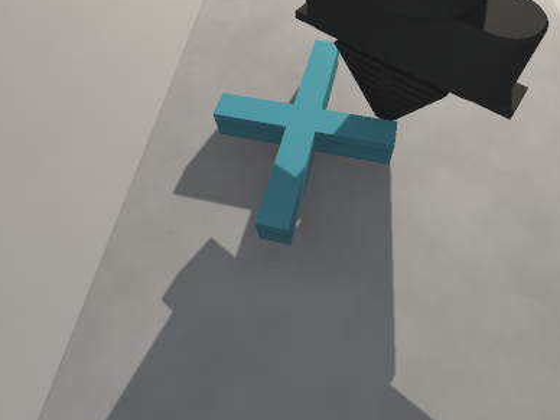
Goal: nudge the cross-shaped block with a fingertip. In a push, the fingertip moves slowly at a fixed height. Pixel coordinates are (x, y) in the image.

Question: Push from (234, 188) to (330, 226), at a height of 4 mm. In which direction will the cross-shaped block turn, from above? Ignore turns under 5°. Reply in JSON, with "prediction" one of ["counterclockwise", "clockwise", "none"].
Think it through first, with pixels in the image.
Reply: In the image, it goes mostly right.
The center of mass is at (304, 128). Projected to the push's height, it's at (305, 133).
The push's line passes below the center of mass.
Pushing right, below the center of mass, turns it counterclockwise.
Answer: {"prediction": "counterclockwise"}
